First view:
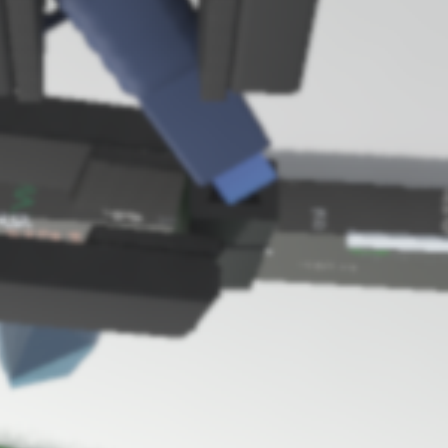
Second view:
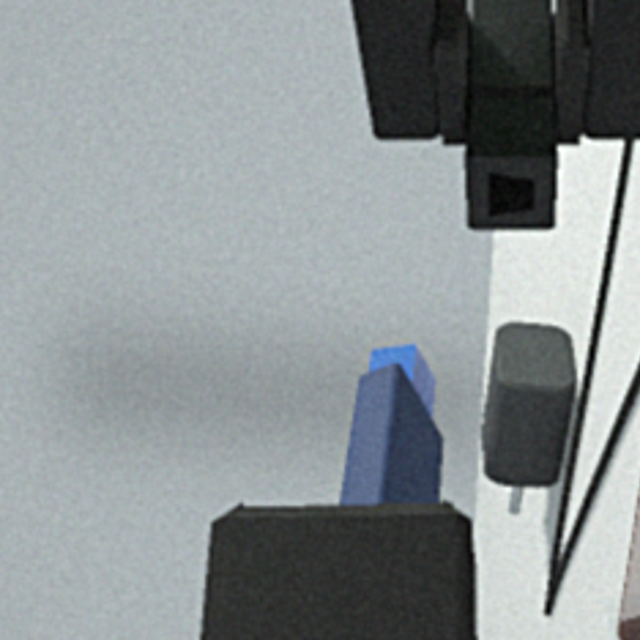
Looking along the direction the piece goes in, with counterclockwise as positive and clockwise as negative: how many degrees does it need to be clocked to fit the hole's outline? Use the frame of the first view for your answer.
-24°

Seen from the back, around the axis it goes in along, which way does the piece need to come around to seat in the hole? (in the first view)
Clockwise

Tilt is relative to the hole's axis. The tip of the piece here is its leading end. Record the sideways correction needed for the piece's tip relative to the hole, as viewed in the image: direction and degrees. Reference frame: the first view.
Left, 24°

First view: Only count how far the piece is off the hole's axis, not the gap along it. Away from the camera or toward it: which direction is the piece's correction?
Away from the camera.

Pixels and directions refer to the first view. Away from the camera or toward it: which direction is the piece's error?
Toward the camera.
